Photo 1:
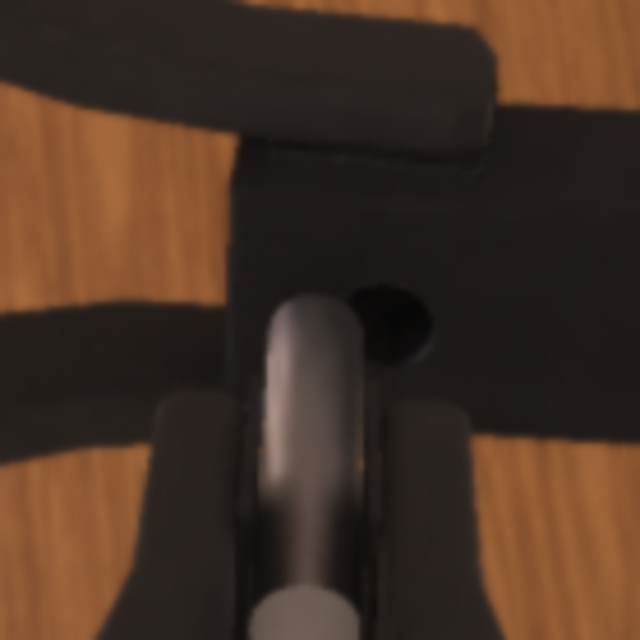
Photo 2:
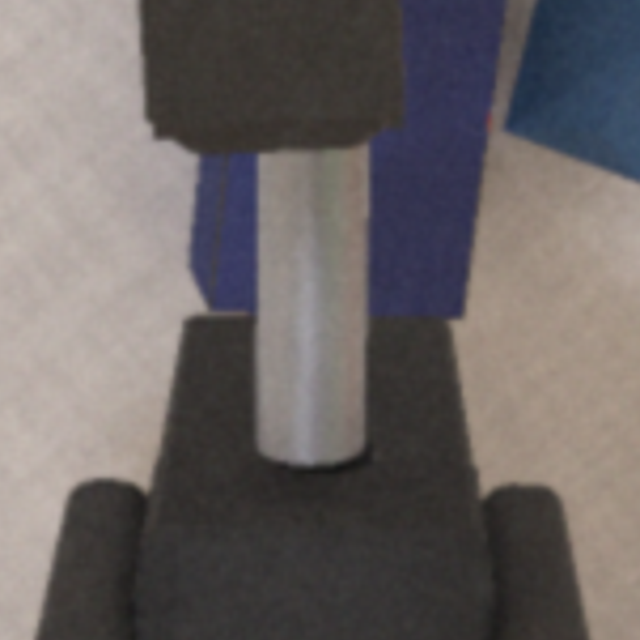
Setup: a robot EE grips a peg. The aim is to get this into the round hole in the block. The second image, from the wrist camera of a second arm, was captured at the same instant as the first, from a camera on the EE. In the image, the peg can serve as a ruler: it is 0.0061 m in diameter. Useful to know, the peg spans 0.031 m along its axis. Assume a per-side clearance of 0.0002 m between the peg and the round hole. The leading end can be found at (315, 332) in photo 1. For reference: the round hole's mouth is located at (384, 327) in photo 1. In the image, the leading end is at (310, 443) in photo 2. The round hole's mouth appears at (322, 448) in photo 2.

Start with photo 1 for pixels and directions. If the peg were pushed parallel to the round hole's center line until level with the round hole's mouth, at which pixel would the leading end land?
(317, 314)
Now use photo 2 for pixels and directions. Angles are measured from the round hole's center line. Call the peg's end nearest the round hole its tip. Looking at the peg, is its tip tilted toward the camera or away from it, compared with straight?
toward
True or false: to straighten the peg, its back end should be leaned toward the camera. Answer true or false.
true
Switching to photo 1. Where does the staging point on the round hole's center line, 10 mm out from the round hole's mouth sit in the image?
(379, 410)
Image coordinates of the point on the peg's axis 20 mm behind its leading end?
(309, 513)
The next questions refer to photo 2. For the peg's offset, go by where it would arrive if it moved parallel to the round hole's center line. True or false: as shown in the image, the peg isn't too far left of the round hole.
False
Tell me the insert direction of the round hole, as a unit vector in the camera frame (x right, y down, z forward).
[-0.01, 0.97, 0.23]
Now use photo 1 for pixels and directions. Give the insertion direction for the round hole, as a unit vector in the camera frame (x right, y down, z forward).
[0.06, -0.42, 0.91]
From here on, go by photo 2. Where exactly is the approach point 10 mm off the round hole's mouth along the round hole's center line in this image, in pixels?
(324, 289)
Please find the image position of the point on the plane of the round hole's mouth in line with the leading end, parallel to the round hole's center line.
(309, 482)
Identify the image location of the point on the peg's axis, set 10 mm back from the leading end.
(312, 274)
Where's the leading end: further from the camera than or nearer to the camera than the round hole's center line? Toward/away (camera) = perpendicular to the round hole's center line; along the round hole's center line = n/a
Nearer
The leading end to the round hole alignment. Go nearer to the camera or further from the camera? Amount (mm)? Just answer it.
4.6 mm further
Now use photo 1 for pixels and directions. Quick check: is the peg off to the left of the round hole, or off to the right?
It's off to the left.
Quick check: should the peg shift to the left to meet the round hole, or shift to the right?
It should shift to the right.
